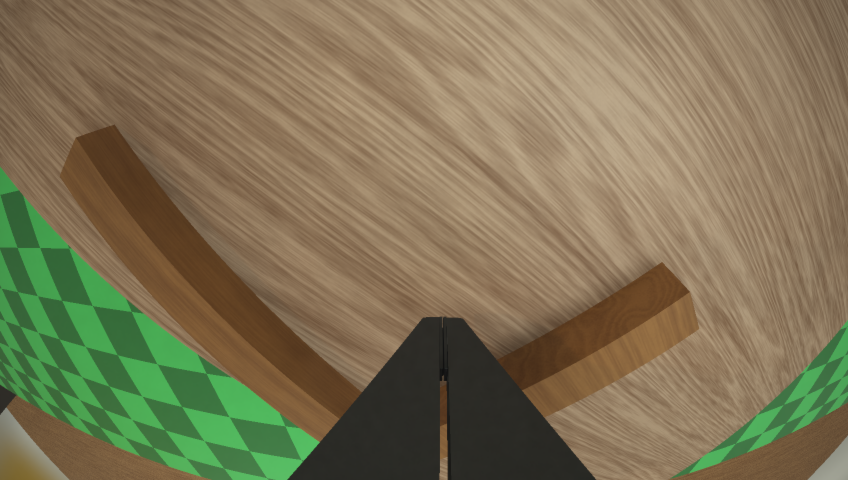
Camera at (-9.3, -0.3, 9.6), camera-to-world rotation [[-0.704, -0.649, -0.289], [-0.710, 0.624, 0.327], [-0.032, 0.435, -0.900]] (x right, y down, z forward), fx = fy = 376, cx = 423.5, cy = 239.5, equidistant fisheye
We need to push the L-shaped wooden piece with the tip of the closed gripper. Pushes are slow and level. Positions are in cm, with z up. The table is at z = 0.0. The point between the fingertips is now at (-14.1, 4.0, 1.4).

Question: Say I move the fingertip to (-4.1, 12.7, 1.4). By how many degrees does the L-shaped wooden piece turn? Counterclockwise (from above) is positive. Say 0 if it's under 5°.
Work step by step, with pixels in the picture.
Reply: The push goes from (442, 322) to (88, 271).
In the picture, it goes mostly left.
The center of mass is at (359, 359). Projected to the push's height, it's at (356, 370).
The push's line passes above the center of mass.
Pushing left, above the center of mass, turns it counterclockwise.
Answer: 21
